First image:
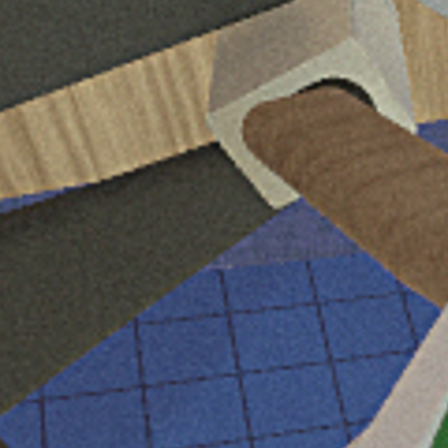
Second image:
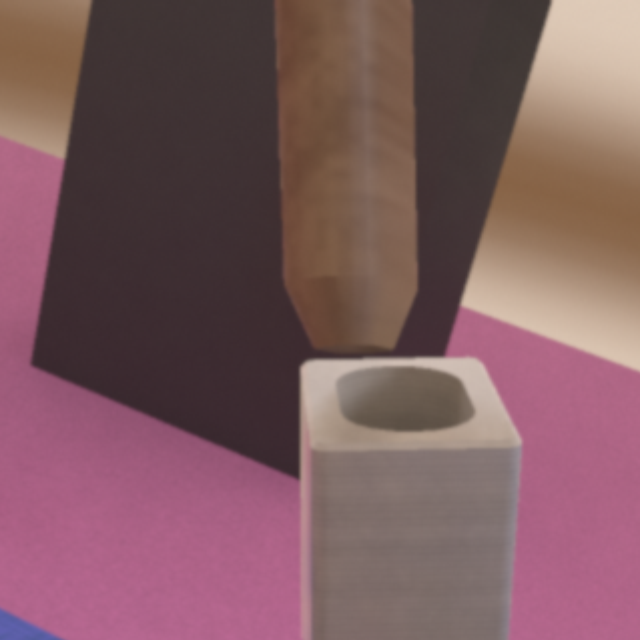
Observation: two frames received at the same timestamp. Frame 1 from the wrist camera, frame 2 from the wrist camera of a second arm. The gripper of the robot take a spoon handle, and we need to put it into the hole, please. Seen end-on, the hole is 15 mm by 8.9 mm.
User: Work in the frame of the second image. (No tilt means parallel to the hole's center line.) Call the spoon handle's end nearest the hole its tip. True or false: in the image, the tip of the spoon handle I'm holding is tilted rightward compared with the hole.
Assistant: True
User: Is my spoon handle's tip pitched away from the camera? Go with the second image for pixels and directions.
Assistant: No.
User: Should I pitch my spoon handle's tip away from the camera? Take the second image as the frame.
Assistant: Yes.
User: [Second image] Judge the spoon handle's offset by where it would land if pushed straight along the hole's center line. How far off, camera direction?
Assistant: 1 mm too close to the camera.
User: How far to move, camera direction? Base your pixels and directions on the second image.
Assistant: 1 mm away from the camera.
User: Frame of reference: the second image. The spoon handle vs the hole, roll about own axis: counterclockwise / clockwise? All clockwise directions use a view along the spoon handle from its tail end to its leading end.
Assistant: clockwise
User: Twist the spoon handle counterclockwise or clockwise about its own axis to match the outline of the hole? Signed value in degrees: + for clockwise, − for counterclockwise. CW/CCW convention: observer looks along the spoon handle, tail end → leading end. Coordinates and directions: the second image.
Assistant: -23
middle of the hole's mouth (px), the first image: (313, 127)
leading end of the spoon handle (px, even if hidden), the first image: (291, 117)
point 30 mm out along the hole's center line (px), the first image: (315, 253)
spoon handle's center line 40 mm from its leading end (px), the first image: (420, 209)
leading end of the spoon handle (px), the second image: (354, 349)
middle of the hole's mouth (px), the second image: (403, 396)
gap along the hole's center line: 3 mm
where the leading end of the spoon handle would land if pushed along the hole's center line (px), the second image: (353, 399)
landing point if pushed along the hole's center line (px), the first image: (291, 104)
